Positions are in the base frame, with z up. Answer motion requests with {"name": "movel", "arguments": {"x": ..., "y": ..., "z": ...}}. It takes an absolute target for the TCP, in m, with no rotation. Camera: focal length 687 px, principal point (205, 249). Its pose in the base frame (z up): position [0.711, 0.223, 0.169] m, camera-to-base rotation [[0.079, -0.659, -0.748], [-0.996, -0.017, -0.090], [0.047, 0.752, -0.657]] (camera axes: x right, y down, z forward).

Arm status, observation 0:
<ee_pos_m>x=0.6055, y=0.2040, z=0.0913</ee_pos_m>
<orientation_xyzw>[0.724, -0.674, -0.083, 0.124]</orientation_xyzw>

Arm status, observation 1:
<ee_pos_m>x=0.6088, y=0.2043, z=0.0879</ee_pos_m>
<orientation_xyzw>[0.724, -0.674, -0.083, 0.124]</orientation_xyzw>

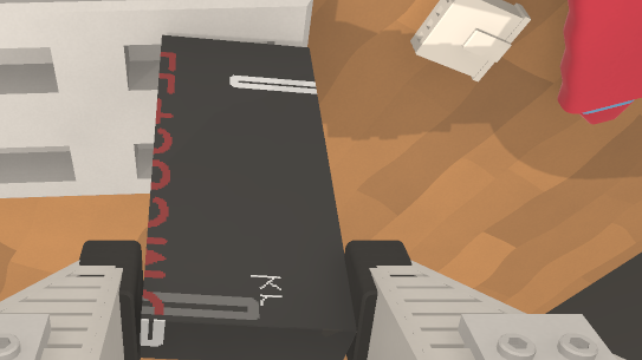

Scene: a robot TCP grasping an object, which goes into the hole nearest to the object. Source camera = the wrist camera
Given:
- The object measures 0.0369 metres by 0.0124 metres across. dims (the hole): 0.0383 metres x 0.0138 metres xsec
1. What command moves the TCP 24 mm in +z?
{"name": "movel", "arguments": {"x": 0.6088, "y": 0.2043, "z": 0.1119}}
